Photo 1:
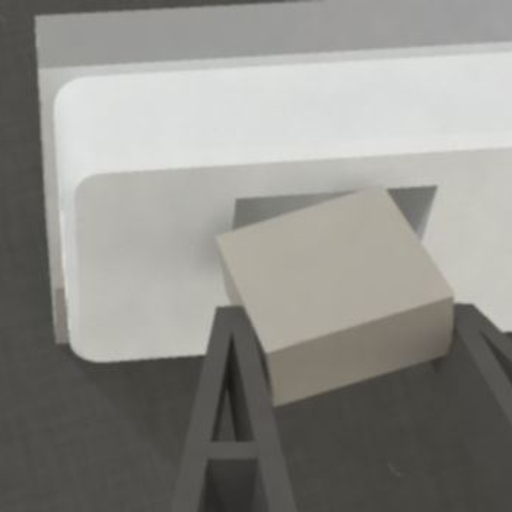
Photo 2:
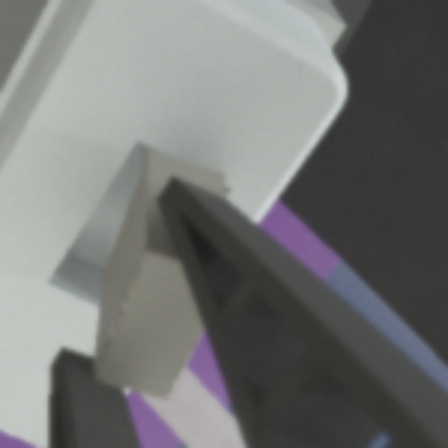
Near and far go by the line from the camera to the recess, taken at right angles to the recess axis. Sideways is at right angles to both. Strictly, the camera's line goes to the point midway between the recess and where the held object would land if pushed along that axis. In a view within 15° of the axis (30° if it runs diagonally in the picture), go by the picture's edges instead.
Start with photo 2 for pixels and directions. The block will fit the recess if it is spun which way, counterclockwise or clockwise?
clockwise
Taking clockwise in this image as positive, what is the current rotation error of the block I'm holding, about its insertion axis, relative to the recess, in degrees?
-13°
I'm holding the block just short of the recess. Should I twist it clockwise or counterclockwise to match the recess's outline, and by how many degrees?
Clockwise, 13 degrees.
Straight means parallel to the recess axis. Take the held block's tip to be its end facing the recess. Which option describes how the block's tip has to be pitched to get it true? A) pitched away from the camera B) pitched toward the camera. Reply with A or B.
A
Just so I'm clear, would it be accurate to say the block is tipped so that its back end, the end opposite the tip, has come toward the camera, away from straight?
No
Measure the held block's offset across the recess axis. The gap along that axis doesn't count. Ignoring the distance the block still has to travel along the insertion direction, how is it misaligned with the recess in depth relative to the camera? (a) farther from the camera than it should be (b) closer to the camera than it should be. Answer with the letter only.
b
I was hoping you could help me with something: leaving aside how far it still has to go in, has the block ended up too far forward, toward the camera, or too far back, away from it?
forward
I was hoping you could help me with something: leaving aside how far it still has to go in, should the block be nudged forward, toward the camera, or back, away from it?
back
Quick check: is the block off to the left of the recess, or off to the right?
It's off to the right.
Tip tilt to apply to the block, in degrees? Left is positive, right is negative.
+3°
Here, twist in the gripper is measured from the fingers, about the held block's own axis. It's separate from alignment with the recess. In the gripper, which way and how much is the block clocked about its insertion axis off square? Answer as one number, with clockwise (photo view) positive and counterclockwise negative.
-13°
